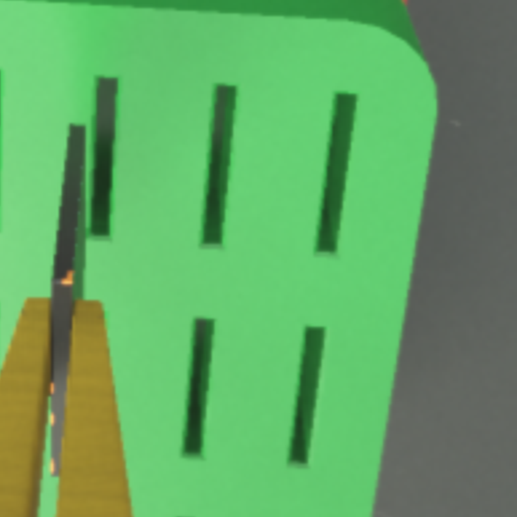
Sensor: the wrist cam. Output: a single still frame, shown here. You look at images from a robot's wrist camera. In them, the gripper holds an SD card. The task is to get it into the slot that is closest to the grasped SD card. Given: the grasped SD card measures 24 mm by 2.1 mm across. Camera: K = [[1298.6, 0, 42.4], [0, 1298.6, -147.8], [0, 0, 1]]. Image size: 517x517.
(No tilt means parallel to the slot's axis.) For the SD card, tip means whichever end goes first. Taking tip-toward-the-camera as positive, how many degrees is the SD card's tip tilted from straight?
-4 degrees
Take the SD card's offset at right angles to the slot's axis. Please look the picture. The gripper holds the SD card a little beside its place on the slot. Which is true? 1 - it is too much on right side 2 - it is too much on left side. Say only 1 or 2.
2
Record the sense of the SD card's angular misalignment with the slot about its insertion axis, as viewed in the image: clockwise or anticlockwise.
anticlockwise
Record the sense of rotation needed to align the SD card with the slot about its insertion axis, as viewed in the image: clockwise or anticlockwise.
clockwise
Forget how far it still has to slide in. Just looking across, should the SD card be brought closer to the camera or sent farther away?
closer
